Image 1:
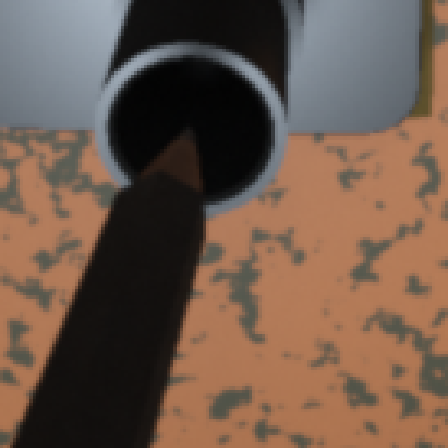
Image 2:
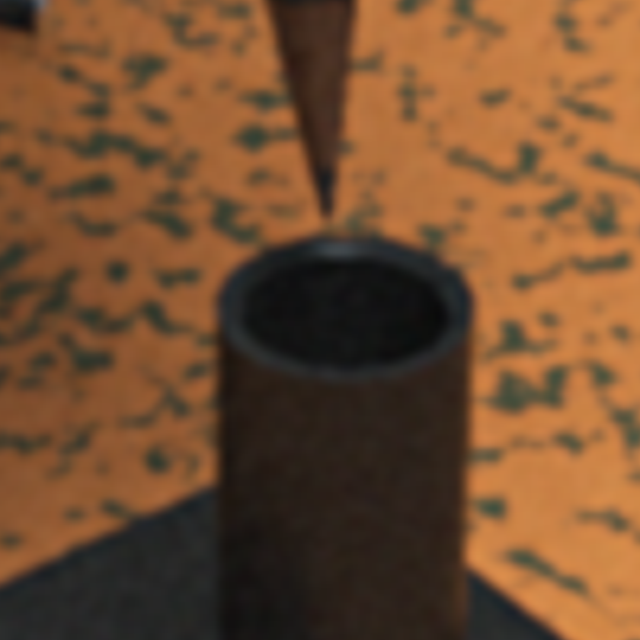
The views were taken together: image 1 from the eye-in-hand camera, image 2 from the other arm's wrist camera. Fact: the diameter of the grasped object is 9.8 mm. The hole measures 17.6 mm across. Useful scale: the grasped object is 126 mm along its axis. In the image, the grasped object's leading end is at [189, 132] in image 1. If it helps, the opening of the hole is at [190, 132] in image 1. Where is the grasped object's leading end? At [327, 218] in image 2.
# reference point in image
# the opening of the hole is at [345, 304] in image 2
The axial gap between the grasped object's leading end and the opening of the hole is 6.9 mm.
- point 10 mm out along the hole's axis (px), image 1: [185, 168]
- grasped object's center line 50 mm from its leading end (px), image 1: [119, 340]
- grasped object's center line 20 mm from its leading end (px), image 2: [312, 12]
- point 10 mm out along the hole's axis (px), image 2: [347, 204]
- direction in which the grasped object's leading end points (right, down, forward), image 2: [0.04, 0.88, 0.48]
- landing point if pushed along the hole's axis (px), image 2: [326, 287]
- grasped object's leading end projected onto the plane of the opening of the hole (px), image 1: [192, 108]
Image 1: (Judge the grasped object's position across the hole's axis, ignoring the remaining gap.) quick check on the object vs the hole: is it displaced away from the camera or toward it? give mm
toward the camera, 3.0 mm
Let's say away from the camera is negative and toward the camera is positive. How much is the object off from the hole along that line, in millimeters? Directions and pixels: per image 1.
+3.0 mm
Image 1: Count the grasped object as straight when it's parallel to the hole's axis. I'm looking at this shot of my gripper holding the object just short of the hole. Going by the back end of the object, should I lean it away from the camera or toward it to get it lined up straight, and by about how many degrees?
Away from the camera, 2°
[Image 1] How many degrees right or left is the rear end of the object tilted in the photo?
3° left.
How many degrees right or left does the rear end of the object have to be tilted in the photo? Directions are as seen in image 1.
3° right.
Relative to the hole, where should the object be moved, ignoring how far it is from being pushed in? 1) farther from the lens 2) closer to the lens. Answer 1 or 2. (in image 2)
2
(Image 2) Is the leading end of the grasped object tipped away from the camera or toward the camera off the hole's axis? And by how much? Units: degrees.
0 deg
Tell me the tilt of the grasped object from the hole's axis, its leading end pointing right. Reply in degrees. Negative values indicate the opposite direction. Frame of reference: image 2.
4
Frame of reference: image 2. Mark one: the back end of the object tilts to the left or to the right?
left
